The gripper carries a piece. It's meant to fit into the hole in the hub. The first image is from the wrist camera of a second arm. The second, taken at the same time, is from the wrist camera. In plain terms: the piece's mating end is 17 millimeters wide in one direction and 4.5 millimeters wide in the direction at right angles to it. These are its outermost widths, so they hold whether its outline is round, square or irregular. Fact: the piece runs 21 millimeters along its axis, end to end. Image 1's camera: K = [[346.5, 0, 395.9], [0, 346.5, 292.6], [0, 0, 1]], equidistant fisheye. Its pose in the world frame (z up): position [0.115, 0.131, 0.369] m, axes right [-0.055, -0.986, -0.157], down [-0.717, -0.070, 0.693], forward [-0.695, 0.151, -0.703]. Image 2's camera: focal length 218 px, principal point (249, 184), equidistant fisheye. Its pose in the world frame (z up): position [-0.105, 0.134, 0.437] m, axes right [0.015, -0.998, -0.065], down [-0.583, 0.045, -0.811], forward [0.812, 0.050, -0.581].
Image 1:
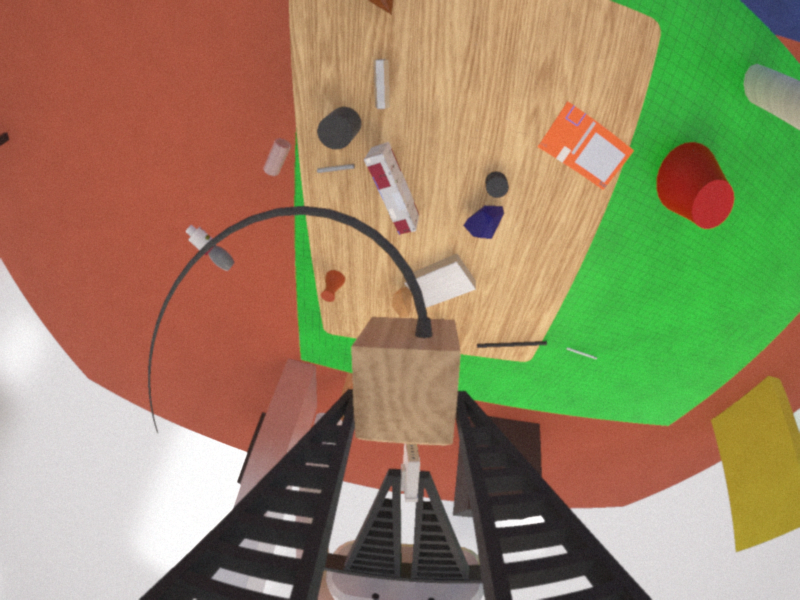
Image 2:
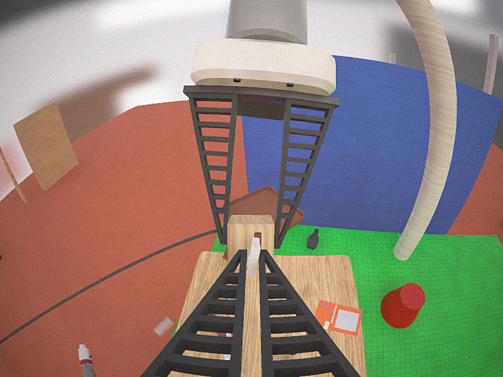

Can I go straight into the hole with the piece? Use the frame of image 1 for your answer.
Not yet. Twist the piece 10° counterclockwise, as seen from its tail end. Shift the piece 2.7 mm right. Then guide it straight in.
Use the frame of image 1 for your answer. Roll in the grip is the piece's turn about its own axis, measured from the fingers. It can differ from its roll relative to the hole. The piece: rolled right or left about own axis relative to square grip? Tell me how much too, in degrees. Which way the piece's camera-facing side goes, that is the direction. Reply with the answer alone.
right, 10°
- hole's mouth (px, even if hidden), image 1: (420, 426)
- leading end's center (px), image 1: (412, 448)
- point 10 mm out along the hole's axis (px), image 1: (419, 447)
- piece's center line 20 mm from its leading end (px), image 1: (409, 484)
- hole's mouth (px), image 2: (257, 244)
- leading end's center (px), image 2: (254, 249)
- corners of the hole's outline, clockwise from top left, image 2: (254, 232), (261, 232), (261, 255), (253, 255)
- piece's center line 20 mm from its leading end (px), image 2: (253, 261)
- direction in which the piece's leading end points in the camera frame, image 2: [0.04, -0.04, 1.00]
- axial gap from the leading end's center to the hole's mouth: 11.0 mm
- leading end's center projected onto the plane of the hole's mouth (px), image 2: (253, 244)
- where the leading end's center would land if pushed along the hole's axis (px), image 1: (412, 426)
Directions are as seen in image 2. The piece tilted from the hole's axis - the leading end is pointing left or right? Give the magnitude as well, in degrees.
right, 1°
